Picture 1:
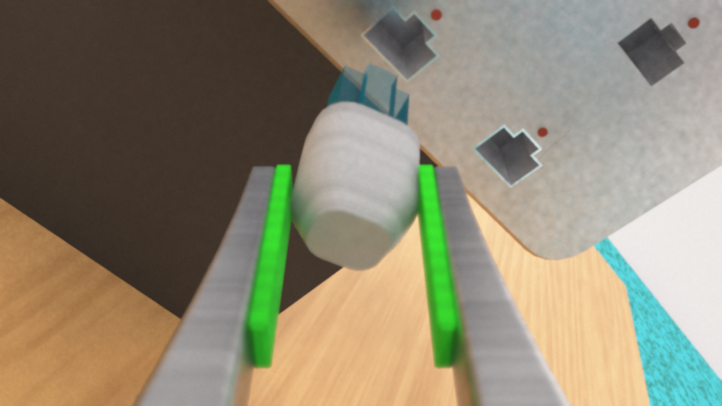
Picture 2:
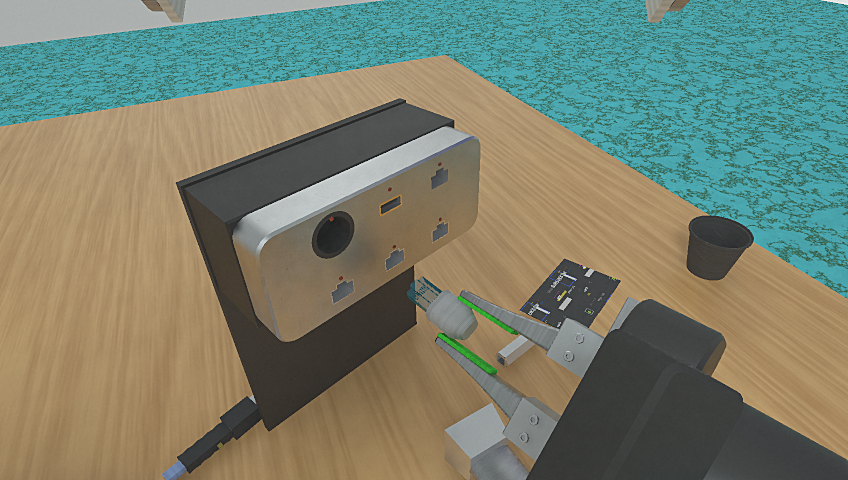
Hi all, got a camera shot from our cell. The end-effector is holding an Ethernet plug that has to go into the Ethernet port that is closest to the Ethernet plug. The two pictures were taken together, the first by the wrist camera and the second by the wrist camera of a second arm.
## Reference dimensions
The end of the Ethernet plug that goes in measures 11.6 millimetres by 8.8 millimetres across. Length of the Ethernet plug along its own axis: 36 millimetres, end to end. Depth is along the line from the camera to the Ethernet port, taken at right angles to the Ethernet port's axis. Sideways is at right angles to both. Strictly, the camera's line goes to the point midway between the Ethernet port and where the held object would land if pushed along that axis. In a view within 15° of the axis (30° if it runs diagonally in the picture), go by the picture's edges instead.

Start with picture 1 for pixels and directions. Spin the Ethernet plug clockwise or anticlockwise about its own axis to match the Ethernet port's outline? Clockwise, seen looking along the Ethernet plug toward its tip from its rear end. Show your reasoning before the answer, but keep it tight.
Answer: Across its tip, its midline runs from (337, 80) to (400, 108)
Matched to the Ethernet port, that would run from (344, 71) to (392, 116)
So it's rolled about 22° anticlockwise
Answer: Clockwise
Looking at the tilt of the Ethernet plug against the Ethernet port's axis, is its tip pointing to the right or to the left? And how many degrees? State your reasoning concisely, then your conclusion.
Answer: Tip at (369, 94)
30 mm back along its center line: (352, 212)
If it were straight, that would be at (371, 197)
The difference has a component of 20.3 px to the left
At about 7.53 px/mm, that's 20.3 / 7.53 = 2.7 mm
Its rear end leans asin(2.7 / 30) = 5° that way, so its tip points to the right
Answer: Right, 5 deg
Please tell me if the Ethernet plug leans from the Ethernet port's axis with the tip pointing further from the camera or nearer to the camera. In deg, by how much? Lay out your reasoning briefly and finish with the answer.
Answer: Tip at (369, 94)
30 mm back along its center line: (352, 212)
If it were straight, that would be at (371, 197)
The difference has a component of 15.3 px further from the camera
At about 6.17 px/mm, that's 15.3 / 6.17 = 2.5 mm
Its rear end leans asin(2.5 / 30) = 5° that way, so its tip points nearer to the camera
Answer: Nearer, 5 deg
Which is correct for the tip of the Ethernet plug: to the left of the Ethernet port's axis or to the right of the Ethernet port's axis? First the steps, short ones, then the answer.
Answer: Tip at (369, 94), Ethernet port at (400, 45)
Gap along the axis ≈ 18.3 mm
Pushed straight in, it lands at (368, 50)
Its miss has a component of 32.4 px to the left
Scale that way ≈ 5.38 px/mm
Offset = 32.4 / 5.38 = 6.0 mm
Answer: Left
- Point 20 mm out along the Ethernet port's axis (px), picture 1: (405, 93)
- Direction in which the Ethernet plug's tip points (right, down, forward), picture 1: [0.08, -0.64, 0.76]
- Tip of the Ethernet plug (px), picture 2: (415, 287)
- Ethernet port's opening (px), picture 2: (395, 260)
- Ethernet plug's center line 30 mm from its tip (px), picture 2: (461, 323)
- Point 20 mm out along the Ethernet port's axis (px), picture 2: (422, 277)
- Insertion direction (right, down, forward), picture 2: [-0.69, -0.40, 0.60]
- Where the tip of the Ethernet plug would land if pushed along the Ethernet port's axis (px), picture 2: (390, 270)
